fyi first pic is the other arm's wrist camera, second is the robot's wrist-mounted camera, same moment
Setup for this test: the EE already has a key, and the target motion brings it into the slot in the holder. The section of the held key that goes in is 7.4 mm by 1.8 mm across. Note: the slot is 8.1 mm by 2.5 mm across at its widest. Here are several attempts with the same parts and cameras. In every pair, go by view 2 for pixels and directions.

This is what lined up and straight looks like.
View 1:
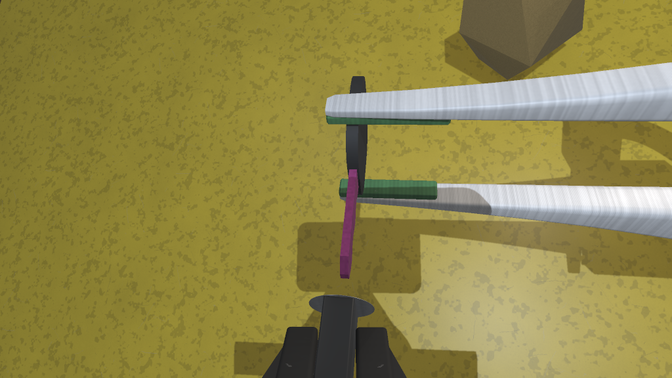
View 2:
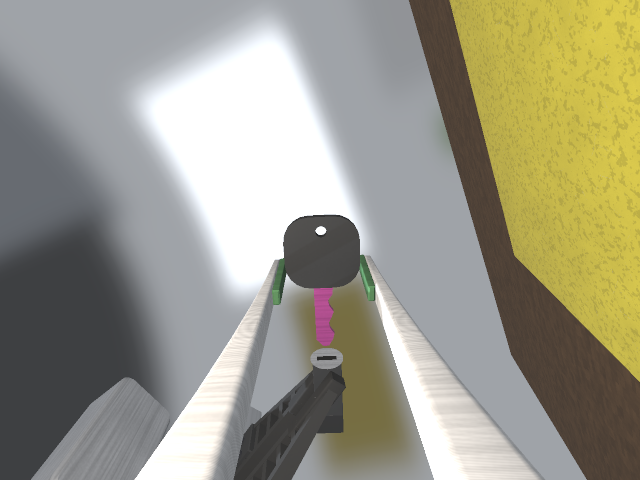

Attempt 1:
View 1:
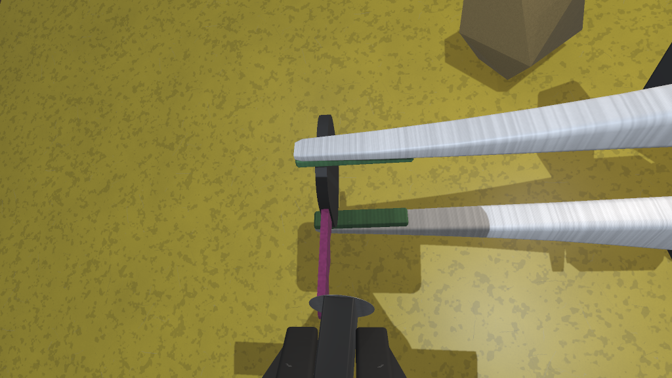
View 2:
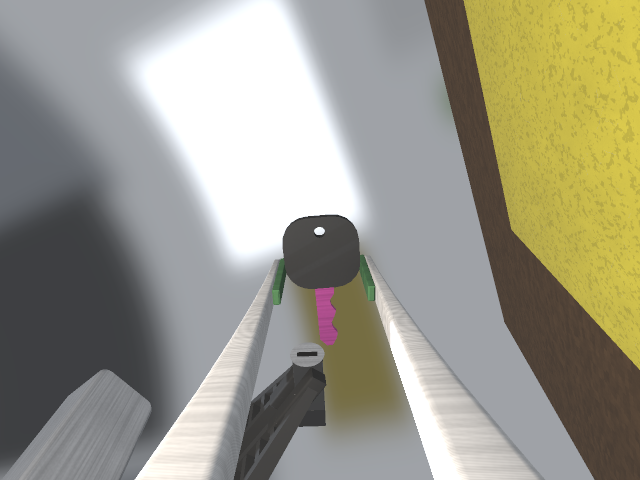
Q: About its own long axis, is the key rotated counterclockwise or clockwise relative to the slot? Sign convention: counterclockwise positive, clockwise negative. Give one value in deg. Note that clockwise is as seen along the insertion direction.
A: 0
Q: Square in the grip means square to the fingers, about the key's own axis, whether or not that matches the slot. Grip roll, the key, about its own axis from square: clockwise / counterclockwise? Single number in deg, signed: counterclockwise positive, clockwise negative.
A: 0
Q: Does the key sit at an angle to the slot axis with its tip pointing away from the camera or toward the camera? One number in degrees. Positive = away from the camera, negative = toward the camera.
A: -4
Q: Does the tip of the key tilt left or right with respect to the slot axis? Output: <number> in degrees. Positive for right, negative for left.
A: +2
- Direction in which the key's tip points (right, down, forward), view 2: [0.09, 0.94, 0.32]

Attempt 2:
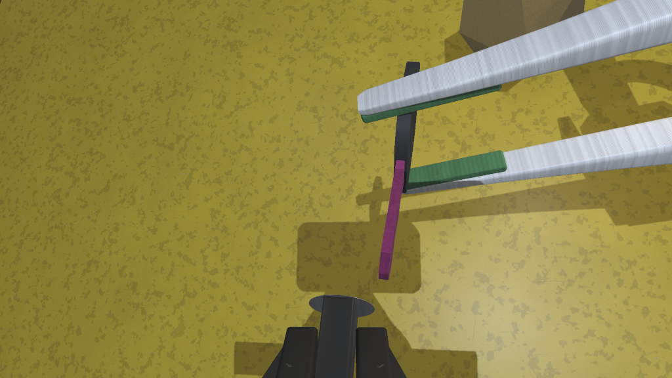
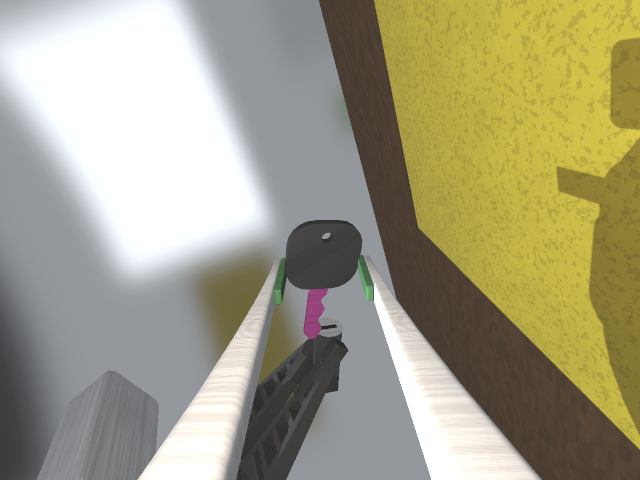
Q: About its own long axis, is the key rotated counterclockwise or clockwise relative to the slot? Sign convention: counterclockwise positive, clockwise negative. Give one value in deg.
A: 0
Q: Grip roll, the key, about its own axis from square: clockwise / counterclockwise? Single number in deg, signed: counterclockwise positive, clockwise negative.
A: +14
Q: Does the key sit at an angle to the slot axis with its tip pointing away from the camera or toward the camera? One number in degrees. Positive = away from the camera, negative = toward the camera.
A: +5
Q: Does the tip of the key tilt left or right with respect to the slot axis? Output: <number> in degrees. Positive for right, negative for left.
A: -5
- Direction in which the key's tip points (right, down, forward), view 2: [-0.11, 0.88, 0.46]

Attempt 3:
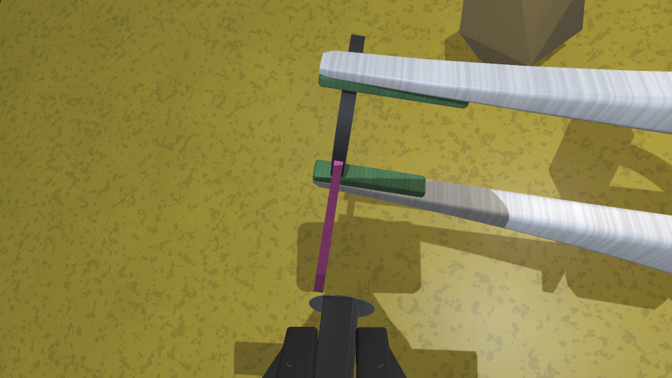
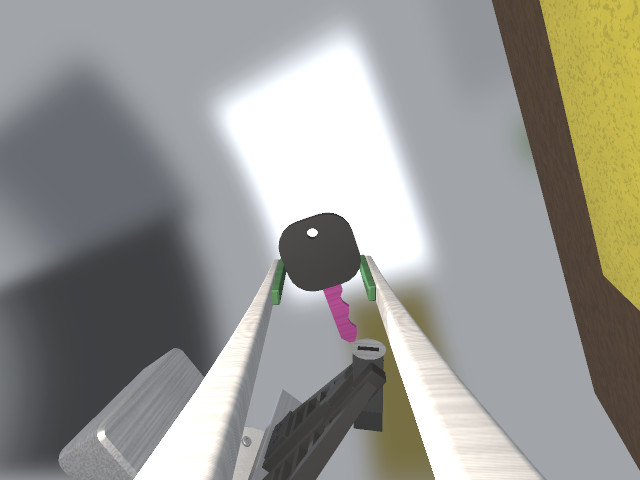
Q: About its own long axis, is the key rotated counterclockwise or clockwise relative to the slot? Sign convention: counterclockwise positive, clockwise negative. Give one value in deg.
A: +11
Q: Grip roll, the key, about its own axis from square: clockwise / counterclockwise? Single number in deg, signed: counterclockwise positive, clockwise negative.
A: 0
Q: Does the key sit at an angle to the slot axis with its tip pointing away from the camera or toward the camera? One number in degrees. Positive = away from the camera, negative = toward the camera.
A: +3
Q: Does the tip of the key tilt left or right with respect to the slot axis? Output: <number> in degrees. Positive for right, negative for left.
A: +16
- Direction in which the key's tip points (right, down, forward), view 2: [0.33, 0.90, 0.29]

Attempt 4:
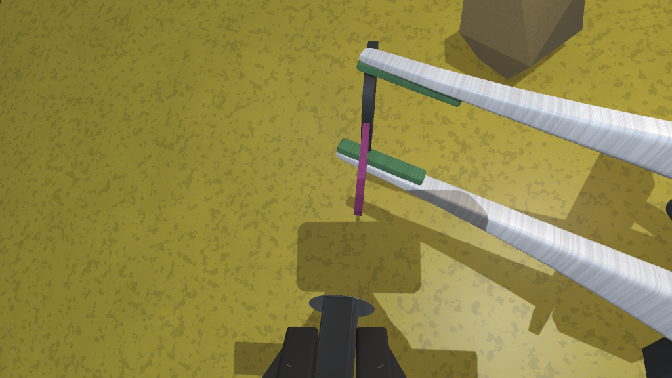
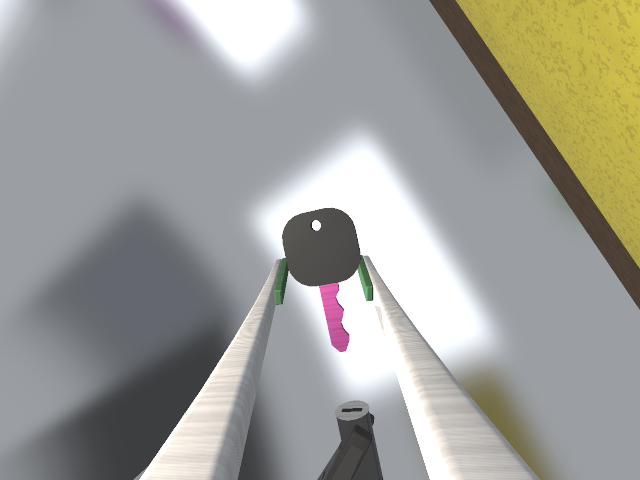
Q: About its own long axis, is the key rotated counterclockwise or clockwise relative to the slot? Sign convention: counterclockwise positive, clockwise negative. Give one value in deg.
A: +4
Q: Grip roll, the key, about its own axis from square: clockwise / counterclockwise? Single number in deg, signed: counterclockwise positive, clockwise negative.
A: -11
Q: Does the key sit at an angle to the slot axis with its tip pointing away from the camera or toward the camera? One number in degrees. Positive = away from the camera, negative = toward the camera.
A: +1
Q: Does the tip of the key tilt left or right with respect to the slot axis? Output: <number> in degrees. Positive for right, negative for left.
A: 0
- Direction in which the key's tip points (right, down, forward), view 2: [0.21, 0.98, 0.02]

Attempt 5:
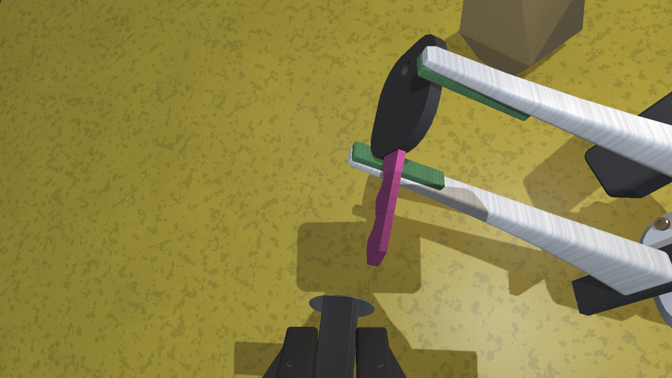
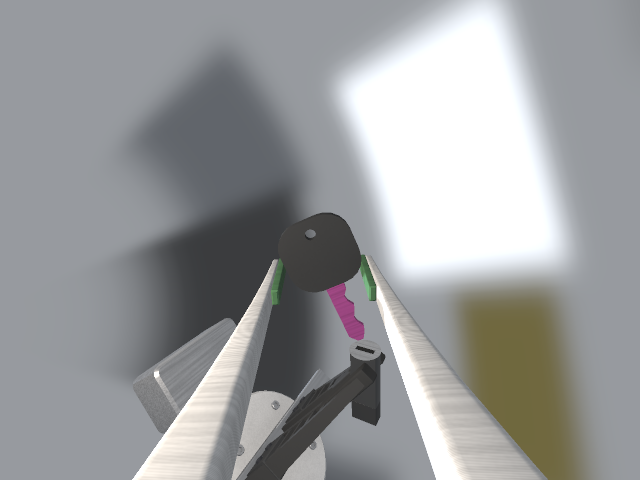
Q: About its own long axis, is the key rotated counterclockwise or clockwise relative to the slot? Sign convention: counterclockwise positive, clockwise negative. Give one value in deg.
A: +29
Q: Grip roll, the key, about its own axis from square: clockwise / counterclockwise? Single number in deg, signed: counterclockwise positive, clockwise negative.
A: 0
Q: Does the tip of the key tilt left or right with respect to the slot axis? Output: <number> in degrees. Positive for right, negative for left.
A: +21
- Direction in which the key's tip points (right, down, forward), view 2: [0.42, 0.87, 0.27]
